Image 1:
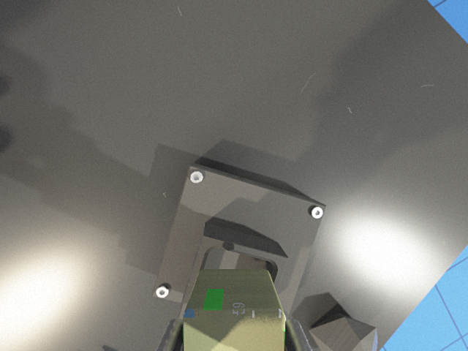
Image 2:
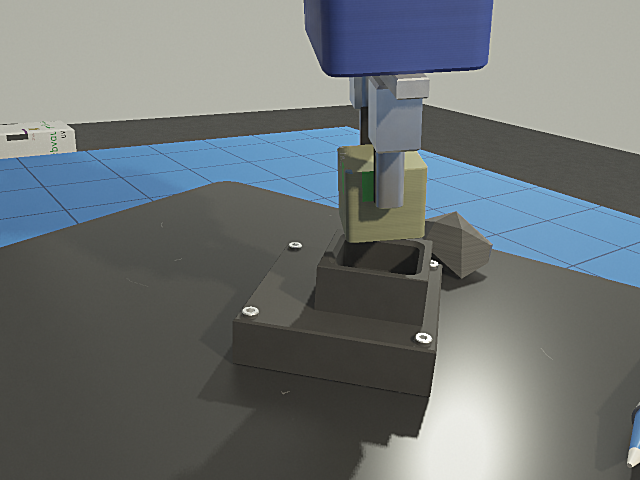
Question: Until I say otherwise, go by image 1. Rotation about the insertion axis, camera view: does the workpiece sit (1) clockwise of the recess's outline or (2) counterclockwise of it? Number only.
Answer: 2

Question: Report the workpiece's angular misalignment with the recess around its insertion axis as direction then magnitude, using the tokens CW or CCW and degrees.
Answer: CCW 17

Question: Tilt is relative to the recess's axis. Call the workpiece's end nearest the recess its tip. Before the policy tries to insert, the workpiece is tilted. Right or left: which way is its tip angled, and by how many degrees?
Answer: Right, 4 degrees

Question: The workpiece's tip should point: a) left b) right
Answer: a

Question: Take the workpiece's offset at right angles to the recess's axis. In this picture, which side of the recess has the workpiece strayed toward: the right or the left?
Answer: It has strayed toward the left.

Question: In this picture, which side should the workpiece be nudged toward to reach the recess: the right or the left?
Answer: It should be nudged toward the right.

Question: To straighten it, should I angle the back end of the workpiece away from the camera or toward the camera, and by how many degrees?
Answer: Away from the camera, 6 degrees

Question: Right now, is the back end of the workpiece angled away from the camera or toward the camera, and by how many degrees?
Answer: Toward the camera, 6 degrees

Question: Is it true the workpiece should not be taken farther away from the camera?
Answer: No
